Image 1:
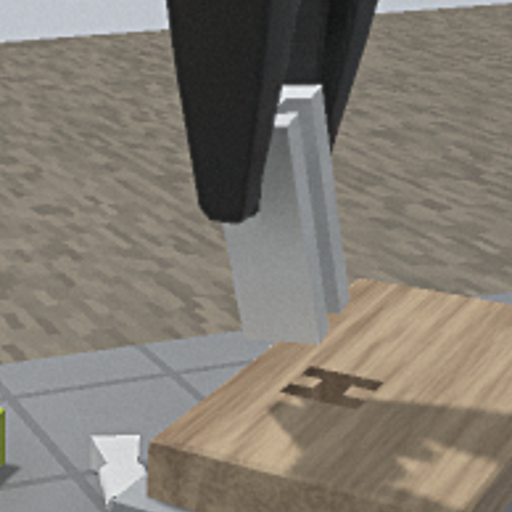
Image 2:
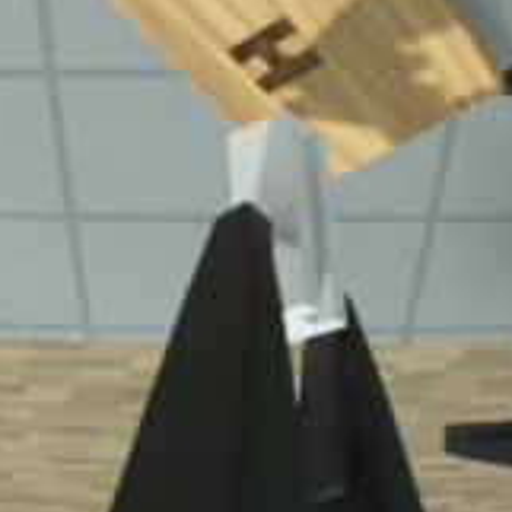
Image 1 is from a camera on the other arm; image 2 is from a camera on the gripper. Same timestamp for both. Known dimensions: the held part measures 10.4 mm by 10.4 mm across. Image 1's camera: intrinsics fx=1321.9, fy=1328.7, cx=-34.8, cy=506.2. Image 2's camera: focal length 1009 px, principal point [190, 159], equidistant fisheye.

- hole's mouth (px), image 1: [332, 387]
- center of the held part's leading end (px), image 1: [296, 319]
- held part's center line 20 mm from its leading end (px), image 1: [274, 180]
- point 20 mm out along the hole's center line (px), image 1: [349, 244]
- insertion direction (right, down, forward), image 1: [0.02, 0.88, 0.48]
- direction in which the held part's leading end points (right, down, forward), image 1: [0.28, 0.77, 0.58]
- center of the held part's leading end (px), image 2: [277, 136]
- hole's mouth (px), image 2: [275, 56]
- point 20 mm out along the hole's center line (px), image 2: [281, 144]
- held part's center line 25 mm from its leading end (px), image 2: [291, 293]
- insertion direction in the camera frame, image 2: [0.03, -0.67, 0.74]
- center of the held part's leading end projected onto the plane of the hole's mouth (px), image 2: [275, 91]
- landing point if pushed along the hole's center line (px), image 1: [289, 394]
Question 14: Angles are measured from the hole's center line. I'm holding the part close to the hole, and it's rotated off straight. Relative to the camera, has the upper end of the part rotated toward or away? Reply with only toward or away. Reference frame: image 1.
toward
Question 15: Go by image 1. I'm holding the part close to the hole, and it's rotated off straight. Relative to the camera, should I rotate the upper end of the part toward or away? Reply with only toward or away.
away
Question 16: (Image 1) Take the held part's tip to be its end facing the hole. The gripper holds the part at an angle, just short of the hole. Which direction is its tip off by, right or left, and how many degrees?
Right, 12 degrees
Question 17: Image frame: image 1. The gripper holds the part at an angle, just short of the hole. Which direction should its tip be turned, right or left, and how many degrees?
Left, 12 degrees
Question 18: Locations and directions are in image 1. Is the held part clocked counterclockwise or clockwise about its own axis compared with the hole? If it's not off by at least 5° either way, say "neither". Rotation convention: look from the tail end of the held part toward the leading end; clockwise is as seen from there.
neither
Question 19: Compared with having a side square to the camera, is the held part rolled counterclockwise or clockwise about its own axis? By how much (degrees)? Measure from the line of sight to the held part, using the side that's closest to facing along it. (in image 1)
clockwise, 27°
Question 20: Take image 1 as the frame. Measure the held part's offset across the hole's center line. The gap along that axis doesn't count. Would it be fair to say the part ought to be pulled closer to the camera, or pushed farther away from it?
pushed
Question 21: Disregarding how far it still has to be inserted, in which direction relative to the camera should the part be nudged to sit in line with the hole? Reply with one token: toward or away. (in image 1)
away
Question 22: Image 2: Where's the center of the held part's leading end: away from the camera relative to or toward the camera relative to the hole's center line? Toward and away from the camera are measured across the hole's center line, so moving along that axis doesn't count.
away
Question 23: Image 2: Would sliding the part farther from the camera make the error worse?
Yes
